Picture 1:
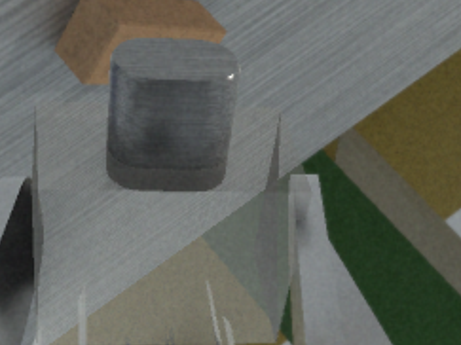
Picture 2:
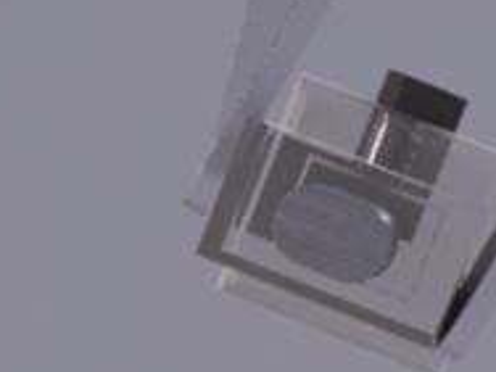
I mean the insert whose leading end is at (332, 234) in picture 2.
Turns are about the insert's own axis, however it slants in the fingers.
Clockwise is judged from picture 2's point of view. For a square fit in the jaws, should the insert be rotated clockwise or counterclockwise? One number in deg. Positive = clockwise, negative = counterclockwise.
+9.2
